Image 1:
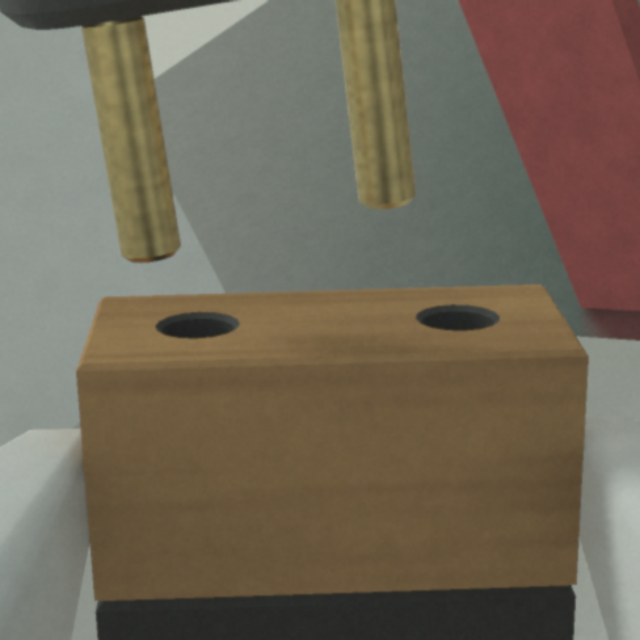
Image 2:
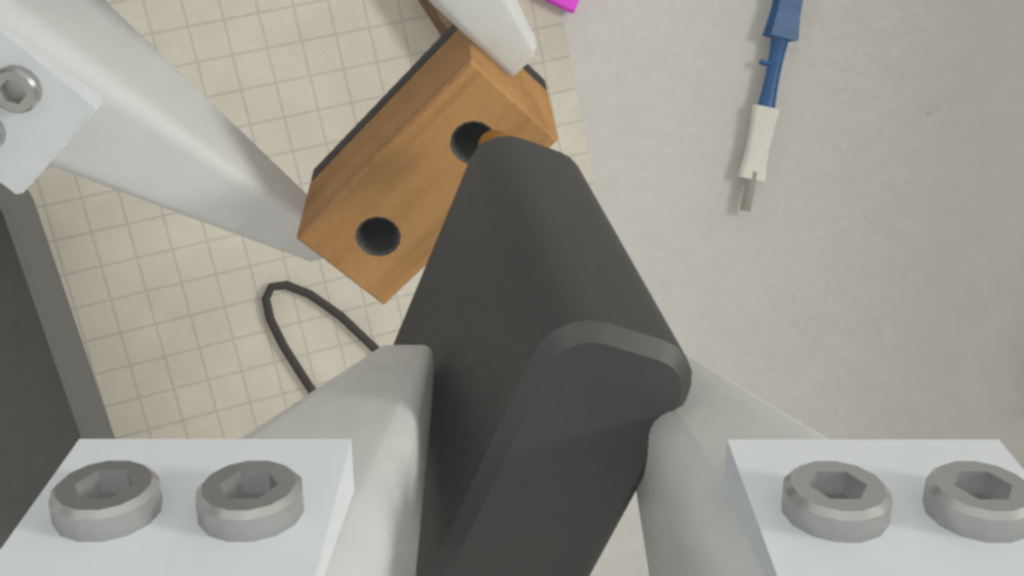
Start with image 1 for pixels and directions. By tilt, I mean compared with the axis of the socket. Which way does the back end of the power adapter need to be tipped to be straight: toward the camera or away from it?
The back end needs to be tipped toward the camera.
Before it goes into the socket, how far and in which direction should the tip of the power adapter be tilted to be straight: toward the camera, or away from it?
2° away from the camera
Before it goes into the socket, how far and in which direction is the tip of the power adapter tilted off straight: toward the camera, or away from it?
2° toward the camera
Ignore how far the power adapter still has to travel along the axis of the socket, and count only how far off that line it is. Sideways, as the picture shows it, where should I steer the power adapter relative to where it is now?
Further right
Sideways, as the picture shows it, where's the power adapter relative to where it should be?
Too far left
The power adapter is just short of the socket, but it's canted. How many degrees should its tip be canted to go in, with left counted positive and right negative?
+6°
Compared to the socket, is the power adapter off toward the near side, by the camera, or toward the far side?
Toward the far side, 4 mm.
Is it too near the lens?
No
